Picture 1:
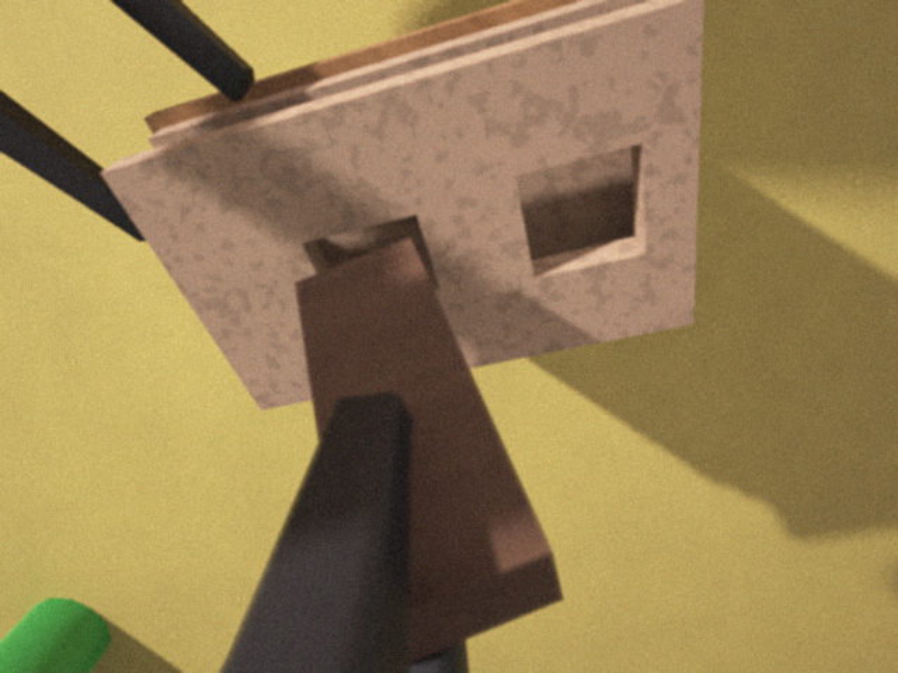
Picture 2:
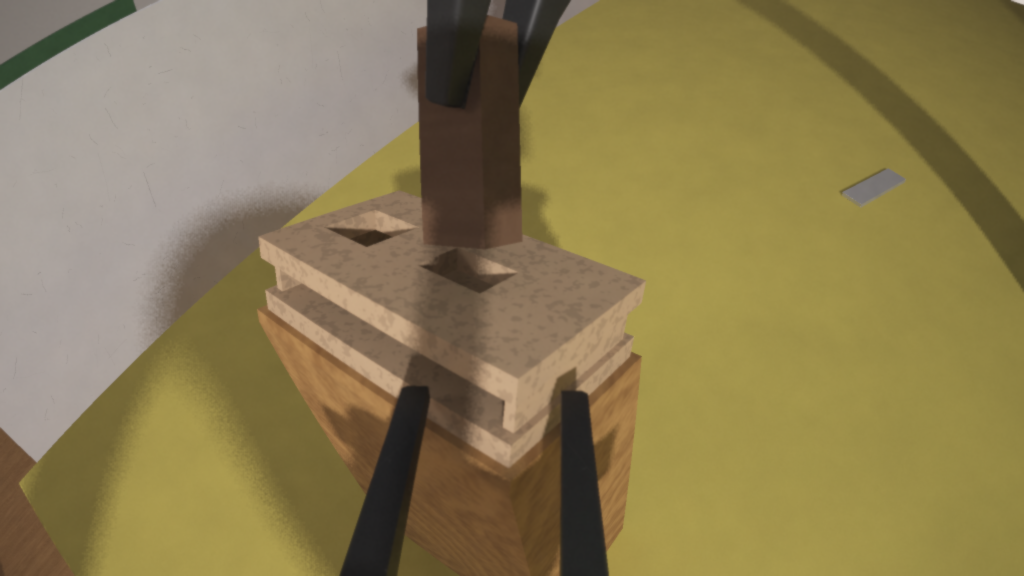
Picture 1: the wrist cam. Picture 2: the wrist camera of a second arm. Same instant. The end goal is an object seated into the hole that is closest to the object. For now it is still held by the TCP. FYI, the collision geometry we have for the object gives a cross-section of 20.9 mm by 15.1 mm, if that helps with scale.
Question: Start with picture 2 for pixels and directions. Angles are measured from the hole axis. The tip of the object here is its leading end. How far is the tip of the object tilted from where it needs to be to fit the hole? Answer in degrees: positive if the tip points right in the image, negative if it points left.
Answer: +5°
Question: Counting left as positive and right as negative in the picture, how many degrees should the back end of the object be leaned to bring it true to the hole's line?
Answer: -5°
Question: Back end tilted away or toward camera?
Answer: away
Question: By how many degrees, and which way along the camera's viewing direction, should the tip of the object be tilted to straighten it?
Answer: 17° away from the camera
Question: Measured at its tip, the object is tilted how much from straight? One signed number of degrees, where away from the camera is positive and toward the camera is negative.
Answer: -17°
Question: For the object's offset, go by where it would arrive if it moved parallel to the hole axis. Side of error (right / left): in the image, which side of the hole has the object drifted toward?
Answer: Right
